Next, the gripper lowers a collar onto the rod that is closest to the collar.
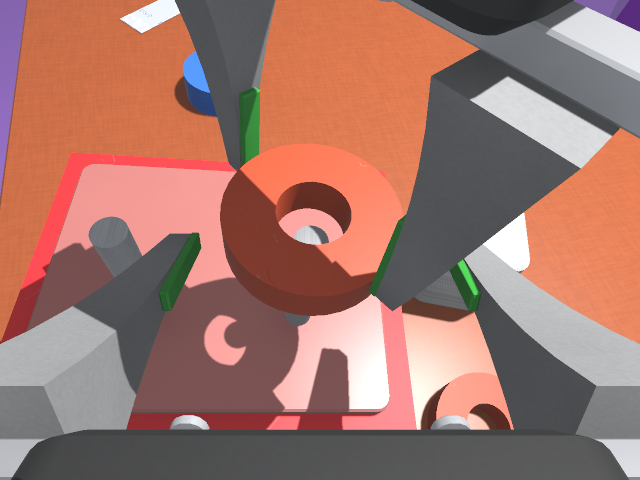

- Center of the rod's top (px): x=311, y=240
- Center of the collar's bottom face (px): x=309, y=237
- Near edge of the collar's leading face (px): x=295, y=314
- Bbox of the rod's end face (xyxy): [293, 225, 328, 255]
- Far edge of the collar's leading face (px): x=320, y=173
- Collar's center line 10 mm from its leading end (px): x=312, y=218
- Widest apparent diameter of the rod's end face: 35 px
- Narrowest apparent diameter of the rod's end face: 30 px
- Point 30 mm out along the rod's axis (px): x=322, y=180
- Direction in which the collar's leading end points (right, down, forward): [-0.11, 0.52, 0.85]
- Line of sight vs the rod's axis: 32°
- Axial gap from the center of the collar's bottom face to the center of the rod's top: 3.0 mm
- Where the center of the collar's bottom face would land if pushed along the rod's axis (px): x=308, y=242
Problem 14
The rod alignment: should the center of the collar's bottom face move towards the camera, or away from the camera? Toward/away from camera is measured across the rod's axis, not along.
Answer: Away
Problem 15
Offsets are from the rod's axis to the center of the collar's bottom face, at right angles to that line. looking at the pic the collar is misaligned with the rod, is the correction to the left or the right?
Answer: to the right
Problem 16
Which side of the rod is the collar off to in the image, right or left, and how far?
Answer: Left, 0.8 mm
